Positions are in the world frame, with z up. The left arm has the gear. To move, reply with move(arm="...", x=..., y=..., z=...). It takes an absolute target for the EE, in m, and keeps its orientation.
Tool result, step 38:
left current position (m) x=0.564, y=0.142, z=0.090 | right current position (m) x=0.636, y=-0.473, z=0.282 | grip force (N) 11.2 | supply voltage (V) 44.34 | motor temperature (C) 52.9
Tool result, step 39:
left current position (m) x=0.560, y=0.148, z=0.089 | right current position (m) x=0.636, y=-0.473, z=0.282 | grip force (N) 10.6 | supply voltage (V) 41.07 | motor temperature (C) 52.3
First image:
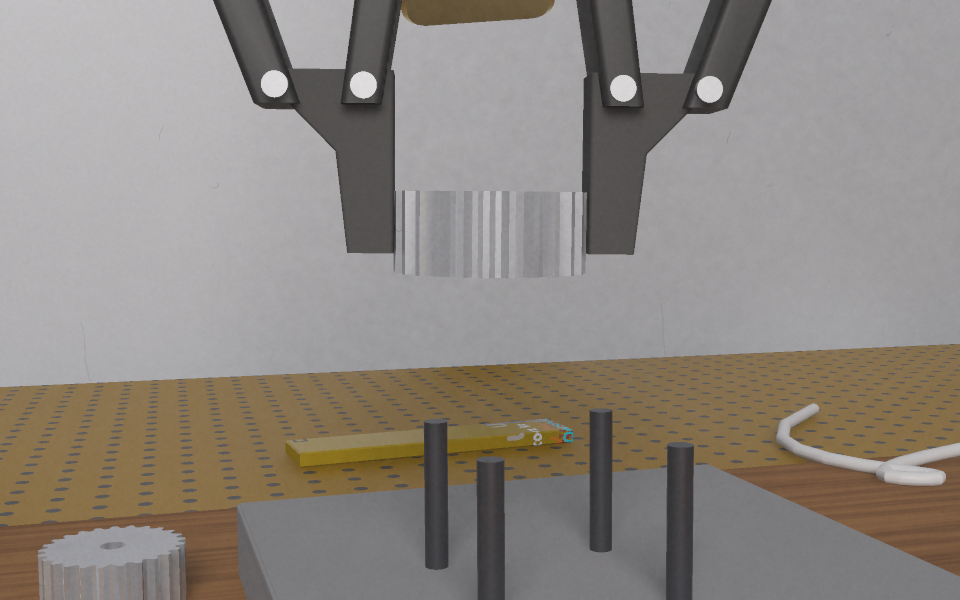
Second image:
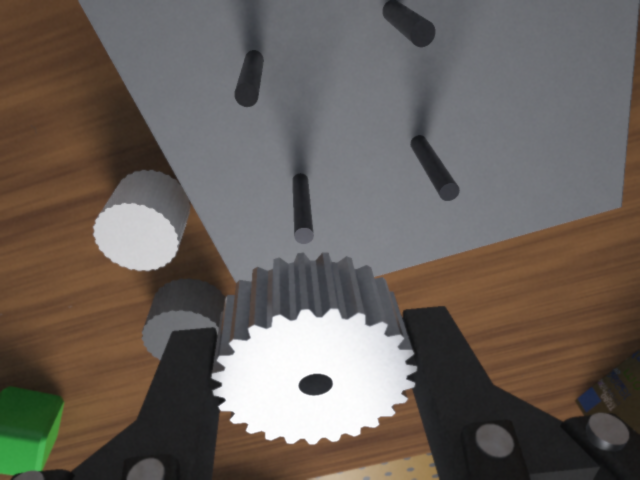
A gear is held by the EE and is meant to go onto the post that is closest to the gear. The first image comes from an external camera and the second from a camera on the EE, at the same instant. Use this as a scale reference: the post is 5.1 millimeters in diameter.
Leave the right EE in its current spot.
move(arm="right", x=0.636, y=-0.473, z=0.282)
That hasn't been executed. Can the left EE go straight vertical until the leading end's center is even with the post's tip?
move(arm="left", x=0.560, y=0.148, z=0.055)
